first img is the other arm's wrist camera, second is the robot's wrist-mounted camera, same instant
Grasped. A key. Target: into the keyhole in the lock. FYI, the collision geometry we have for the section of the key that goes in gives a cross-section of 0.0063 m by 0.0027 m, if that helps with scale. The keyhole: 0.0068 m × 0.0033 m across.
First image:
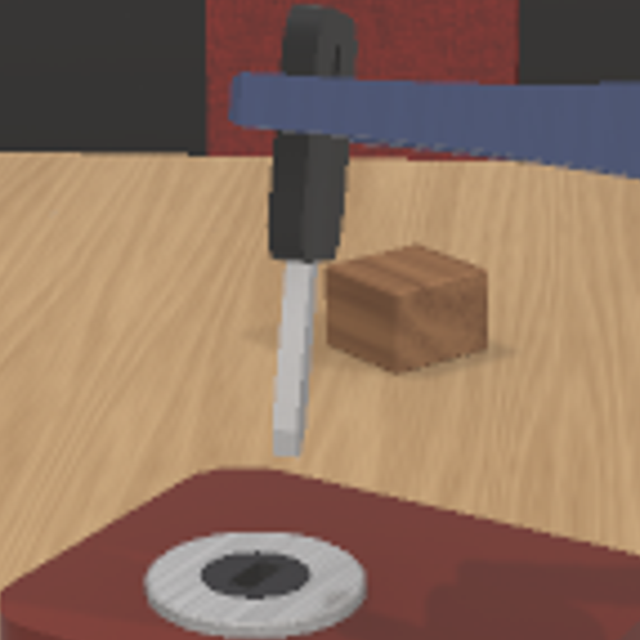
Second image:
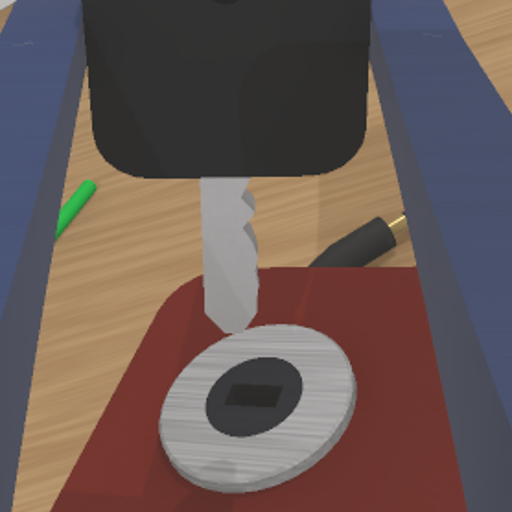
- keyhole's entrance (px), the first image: [255, 574]
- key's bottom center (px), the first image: [286, 455]
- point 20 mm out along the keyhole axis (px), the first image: [252, 405]
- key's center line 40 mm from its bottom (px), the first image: [317, 93]
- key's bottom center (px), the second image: [233, 324]
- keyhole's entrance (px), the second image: [253, 395]
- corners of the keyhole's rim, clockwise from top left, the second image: [233, 383], [283, 386], [275, 407], [223, 404]
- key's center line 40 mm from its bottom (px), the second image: [226, 9]
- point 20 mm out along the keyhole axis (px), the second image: [199, 266]
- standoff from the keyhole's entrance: 13.6 mm
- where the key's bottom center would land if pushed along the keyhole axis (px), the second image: [270, 413]
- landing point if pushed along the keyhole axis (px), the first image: [288, 570]
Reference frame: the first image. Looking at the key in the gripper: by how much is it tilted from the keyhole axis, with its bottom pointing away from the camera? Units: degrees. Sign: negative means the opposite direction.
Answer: -16
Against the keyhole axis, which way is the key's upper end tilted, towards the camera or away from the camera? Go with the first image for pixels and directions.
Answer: away
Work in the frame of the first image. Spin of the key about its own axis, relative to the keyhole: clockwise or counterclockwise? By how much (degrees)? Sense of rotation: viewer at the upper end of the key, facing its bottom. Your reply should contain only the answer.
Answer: counterclockwise, 21°
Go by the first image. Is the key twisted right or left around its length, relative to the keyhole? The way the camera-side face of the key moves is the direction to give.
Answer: right
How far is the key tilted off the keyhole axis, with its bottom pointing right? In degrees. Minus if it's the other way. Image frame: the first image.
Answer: -6
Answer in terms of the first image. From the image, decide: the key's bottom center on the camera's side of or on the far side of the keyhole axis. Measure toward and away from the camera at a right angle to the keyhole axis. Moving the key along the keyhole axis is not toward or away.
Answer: far side
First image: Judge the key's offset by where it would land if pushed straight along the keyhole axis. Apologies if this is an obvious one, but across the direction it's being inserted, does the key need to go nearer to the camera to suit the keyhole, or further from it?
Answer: nearer
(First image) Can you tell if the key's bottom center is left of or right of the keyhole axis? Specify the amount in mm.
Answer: right, 3.7 mm
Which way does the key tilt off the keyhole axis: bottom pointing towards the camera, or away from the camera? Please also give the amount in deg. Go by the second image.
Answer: away, 7°
